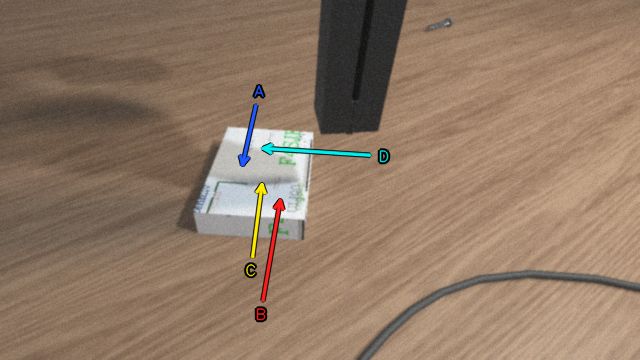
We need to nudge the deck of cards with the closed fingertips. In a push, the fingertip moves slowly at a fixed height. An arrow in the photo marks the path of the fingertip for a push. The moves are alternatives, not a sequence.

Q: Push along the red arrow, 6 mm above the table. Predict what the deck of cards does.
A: It slides, and turns counterclockwise by about 15° (seen from above).

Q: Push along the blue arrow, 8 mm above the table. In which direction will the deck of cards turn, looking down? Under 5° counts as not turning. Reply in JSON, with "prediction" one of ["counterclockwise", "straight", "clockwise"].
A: {"prediction": "counterclockwise"}
